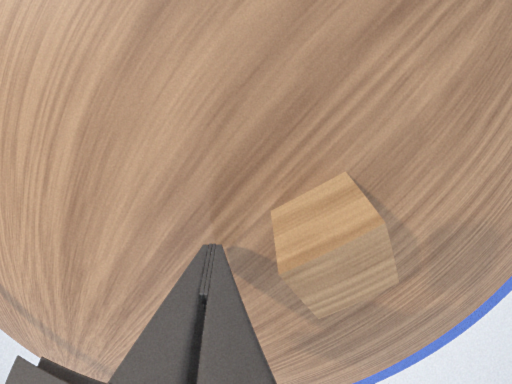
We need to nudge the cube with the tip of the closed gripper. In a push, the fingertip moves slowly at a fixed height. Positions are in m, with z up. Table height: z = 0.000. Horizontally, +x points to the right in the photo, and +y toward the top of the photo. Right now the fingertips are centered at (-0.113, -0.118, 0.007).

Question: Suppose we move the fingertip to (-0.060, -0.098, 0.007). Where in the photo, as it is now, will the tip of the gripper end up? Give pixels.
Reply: (325, 222)

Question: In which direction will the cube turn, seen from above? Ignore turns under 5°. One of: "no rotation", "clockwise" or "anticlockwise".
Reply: clockwise

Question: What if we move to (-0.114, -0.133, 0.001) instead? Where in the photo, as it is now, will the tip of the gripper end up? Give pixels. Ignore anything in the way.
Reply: (217, 268)
